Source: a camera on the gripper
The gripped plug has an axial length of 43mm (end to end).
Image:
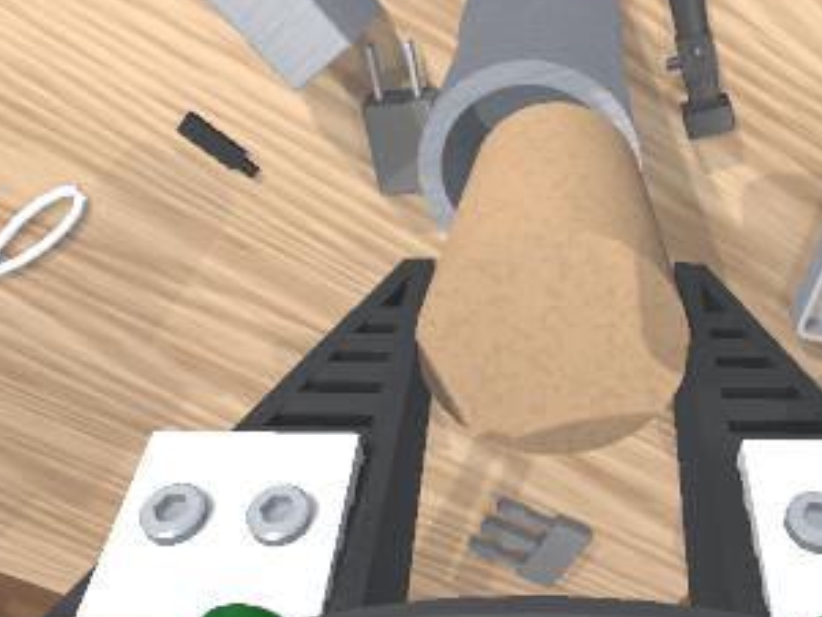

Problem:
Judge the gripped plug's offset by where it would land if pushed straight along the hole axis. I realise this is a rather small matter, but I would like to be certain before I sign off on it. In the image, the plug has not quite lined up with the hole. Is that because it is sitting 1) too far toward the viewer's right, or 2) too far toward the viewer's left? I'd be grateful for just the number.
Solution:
1
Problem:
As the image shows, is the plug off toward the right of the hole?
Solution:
Yes
